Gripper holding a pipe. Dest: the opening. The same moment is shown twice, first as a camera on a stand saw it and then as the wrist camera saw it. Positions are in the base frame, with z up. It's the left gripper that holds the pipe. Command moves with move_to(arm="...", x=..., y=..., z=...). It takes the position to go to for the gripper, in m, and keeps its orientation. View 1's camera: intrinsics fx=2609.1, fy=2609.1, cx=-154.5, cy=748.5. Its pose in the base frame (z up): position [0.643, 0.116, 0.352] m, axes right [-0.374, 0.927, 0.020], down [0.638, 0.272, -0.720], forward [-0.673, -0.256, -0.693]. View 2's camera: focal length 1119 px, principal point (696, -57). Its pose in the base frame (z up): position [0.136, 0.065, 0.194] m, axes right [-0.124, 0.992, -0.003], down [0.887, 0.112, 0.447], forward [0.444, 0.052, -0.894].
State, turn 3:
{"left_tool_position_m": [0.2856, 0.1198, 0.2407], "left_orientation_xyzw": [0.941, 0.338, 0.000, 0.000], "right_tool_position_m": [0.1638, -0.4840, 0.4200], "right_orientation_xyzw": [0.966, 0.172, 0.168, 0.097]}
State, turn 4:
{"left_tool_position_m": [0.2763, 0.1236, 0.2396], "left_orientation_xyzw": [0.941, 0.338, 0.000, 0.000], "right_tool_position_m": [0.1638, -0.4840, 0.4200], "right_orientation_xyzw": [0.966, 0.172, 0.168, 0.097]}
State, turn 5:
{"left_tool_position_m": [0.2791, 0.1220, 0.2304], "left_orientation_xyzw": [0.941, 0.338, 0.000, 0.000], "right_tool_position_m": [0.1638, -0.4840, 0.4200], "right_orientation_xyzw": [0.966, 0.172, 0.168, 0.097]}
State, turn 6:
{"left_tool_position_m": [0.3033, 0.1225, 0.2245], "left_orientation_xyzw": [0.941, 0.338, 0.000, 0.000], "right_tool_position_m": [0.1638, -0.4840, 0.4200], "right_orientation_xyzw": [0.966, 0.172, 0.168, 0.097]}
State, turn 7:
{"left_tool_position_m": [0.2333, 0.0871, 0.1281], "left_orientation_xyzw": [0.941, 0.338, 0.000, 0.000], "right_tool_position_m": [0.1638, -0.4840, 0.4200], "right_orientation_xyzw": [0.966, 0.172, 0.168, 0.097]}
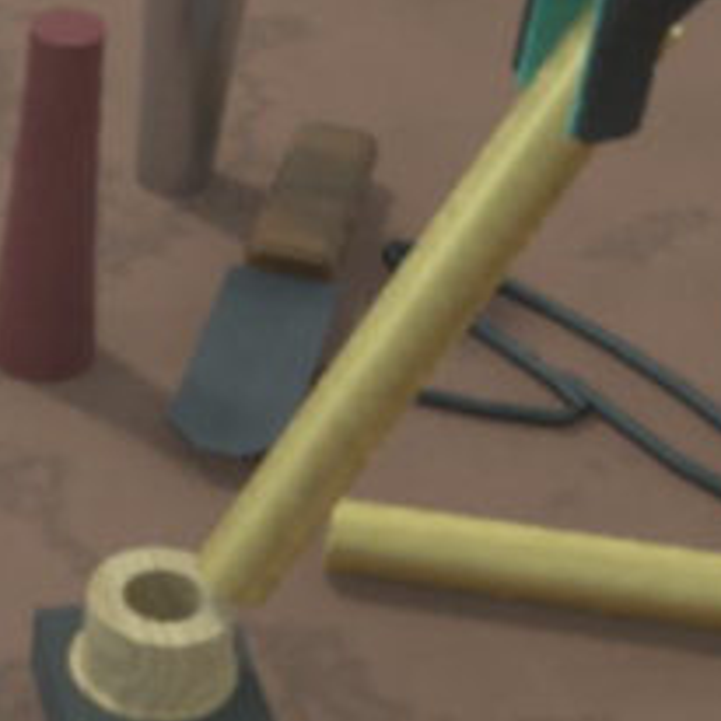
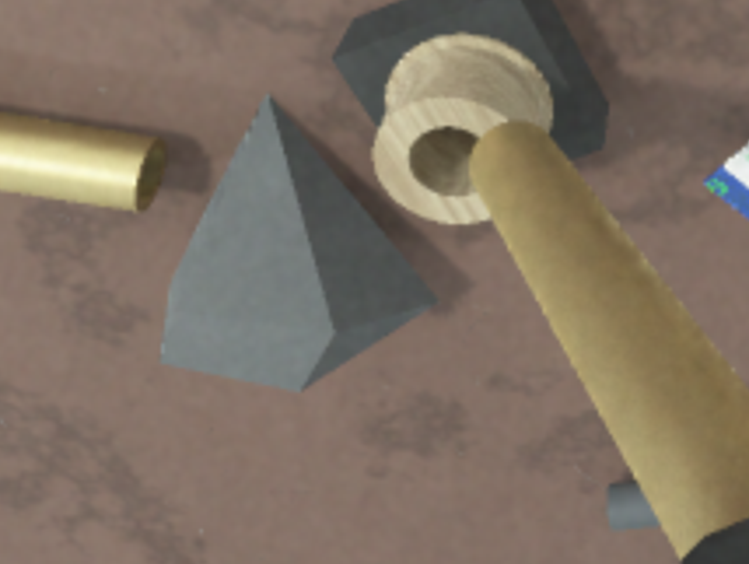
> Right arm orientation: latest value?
[0.966, 0.172, 0.168, 0.097]

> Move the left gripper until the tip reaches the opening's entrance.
move_to(arm="left", x=0.2379, y=0.0757, z=0.1242)
